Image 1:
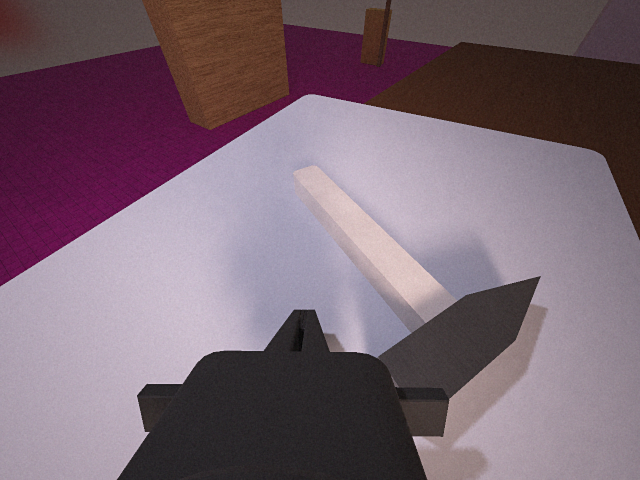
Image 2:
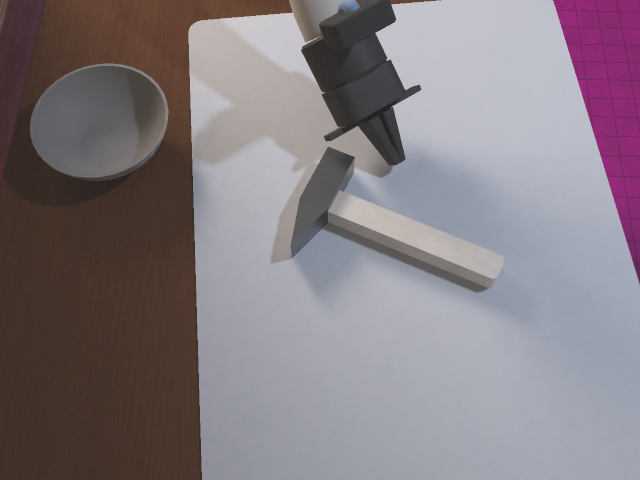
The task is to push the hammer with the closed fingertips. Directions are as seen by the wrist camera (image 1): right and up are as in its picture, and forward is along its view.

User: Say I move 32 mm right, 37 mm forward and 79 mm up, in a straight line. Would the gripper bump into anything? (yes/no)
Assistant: no

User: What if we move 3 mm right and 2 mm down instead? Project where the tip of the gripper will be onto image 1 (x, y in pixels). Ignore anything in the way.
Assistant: (309, 324)

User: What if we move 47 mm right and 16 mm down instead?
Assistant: (383, 348)
